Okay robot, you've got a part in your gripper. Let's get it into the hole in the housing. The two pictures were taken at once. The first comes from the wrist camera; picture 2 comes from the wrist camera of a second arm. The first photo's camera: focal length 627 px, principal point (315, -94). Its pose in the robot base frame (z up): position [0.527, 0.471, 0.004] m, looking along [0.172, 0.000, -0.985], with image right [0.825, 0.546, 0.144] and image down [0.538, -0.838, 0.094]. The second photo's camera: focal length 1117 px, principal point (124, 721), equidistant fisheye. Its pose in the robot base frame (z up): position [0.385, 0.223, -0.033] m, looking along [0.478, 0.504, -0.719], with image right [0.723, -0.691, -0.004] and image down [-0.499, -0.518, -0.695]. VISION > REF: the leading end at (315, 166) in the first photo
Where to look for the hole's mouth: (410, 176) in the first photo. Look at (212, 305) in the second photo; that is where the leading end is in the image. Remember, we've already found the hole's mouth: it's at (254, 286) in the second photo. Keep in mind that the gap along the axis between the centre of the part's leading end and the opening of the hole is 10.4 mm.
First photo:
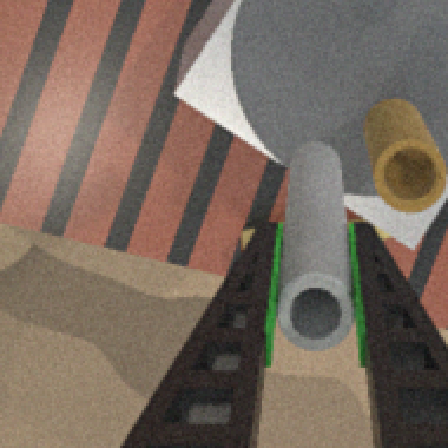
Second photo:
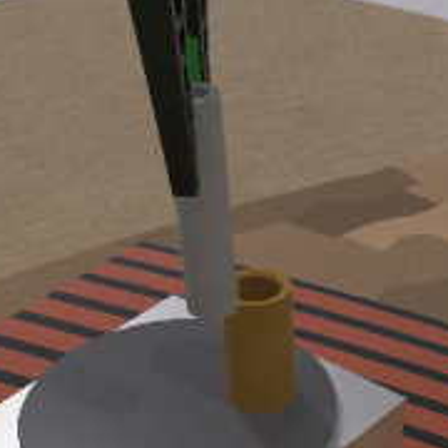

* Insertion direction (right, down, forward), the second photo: [0.13, 0.60, 0.79]
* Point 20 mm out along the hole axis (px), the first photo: (422, 209)
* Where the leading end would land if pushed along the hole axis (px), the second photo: (215, 336)
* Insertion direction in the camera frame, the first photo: [0.00, 0.00, 1.00]
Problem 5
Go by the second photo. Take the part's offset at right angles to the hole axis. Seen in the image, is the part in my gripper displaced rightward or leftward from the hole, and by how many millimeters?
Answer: Leftward, 12 mm
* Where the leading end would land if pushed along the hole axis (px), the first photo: (315, 152)
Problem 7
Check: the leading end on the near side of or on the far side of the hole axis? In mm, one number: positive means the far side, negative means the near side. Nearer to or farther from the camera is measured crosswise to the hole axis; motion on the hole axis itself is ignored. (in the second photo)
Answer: -26
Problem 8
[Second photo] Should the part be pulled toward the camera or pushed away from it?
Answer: pushed
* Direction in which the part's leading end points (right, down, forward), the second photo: [0.13, 0.60, 0.79]
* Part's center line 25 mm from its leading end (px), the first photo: (315, 210)
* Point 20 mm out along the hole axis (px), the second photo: (250, 227)
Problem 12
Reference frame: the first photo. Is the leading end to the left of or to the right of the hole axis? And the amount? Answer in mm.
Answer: 26 mm left
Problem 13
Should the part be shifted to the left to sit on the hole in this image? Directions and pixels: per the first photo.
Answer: No
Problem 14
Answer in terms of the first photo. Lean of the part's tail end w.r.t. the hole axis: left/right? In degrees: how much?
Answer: 0 degrees
